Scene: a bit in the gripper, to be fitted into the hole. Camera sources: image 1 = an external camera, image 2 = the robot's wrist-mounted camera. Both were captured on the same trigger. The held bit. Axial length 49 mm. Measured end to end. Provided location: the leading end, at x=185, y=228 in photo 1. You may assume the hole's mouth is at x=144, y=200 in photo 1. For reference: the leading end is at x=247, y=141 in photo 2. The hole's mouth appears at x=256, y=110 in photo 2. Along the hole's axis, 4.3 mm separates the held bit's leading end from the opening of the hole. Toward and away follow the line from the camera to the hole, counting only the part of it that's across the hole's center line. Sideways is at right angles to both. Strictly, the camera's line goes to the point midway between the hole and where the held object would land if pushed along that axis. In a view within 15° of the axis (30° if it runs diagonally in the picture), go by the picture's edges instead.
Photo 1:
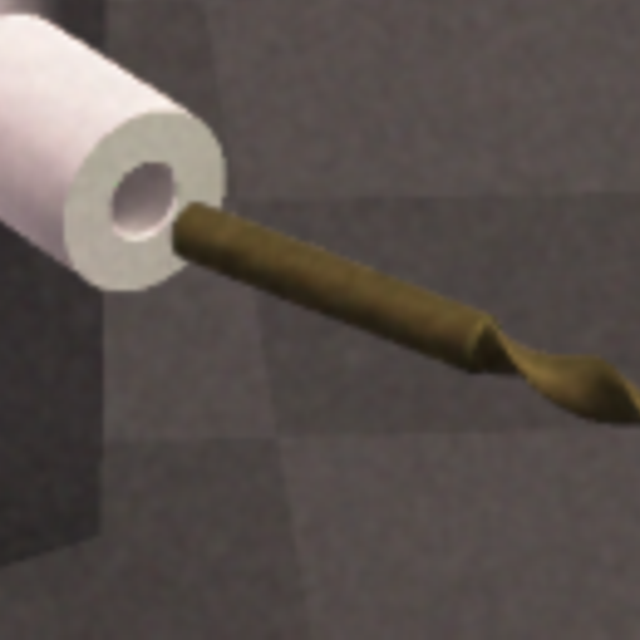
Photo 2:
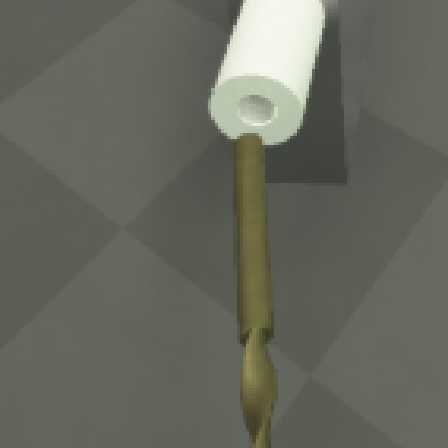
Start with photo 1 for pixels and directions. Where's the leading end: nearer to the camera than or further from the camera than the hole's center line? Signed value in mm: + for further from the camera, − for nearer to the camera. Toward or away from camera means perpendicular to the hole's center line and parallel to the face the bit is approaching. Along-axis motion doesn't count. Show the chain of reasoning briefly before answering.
Photo 1: leading end at x=185, y=228, hole at x=144, y=200
Photo 2: leading end at x=247, y=141, hole at x=256, y=110
Let g be the gap along the axis, d the offset away from photo 1's camera, and s the offset downward in photo 1
s ≈ 0.0 mm
In photo 1 it looks 2.9 mm out along the axis: 0.67 g + 0.75 d = 2.9
In photo 2 it looks 0.0 mm across the axis (right is positive): 0.91 d - 0.42 s = 0.0
Solving: g = 4.3 mm, d = 0.0 mm
Final answer: 0.0
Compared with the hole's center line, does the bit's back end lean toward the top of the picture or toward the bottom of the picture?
up
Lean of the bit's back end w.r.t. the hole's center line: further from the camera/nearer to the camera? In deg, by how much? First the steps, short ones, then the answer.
If it were straight, the bit would be seen about 42° from end-on
It's seen about 56° from end-on
Its back end leans 56 - 42 = 14° further from the camera, so its leading end points nearer to the camera
Final answer: further, 14 degrees
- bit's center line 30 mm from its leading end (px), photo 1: x=602, y=392
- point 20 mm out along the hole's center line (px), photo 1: x=341, y=333
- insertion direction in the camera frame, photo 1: [-0.56, -0.27, 0.78]
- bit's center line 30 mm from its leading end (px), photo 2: x=261, y=434
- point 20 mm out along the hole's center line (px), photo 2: x=208, y=276
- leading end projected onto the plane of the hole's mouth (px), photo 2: x=256, y=110
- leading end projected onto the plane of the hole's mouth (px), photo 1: x=144, y=200
